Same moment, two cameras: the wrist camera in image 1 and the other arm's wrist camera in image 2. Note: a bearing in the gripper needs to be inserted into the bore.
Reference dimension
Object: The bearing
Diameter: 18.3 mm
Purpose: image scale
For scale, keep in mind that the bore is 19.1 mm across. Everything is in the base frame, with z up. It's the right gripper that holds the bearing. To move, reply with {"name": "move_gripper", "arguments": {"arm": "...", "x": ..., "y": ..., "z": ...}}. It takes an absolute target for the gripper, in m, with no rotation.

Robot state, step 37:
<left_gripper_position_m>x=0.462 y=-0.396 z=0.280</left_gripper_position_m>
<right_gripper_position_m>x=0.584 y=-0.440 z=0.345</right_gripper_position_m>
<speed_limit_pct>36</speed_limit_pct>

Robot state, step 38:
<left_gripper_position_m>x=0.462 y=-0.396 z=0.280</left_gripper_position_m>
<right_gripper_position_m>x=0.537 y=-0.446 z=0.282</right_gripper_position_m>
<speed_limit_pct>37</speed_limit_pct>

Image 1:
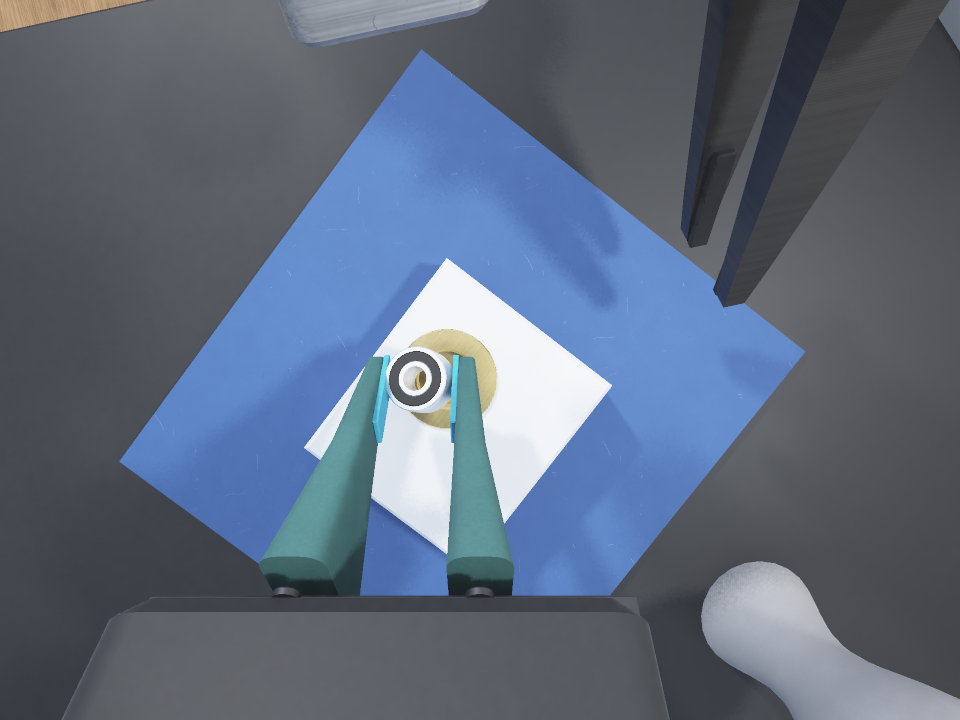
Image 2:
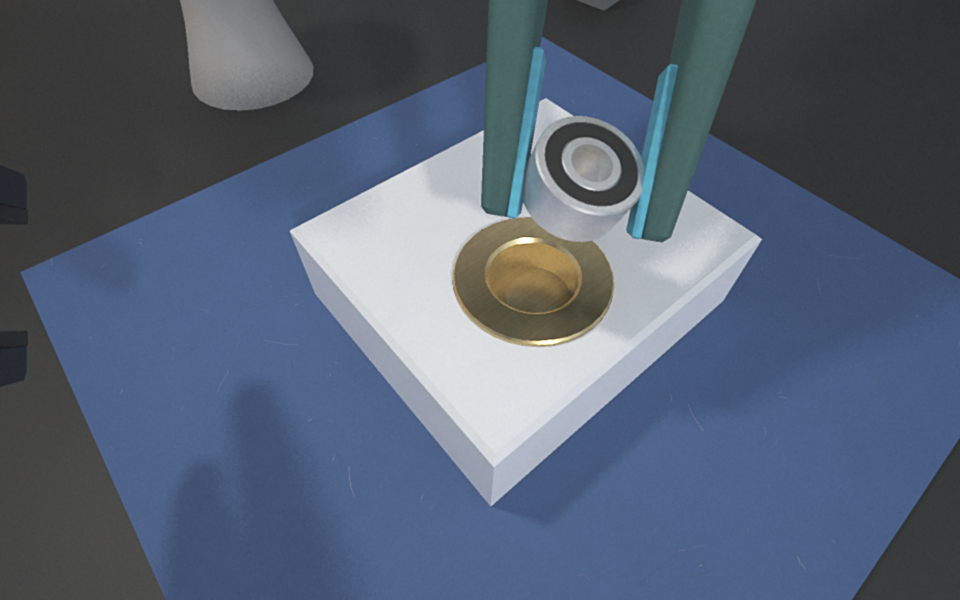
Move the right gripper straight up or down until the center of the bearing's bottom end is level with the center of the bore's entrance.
{"name": "move_gripper", "arguments": {"arm": "right", "x": 0.537, "y": -0.446, "z": 0.257}}

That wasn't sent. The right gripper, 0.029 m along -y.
{"name": "move_gripper", "arguments": {"arm": "right", "x": 0.537, "y": -0.475, "z": 0.282}}
